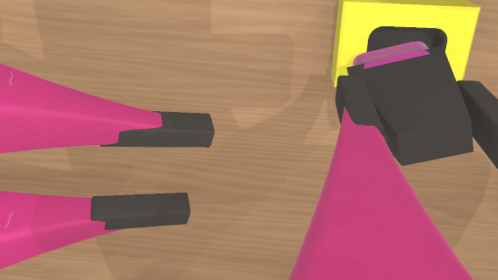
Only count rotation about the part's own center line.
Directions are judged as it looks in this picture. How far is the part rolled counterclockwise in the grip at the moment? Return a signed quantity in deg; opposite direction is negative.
17
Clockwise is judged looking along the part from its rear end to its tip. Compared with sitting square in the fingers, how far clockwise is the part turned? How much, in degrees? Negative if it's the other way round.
-17
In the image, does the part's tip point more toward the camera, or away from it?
away
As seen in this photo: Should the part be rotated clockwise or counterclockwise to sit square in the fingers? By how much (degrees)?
17° clockwise
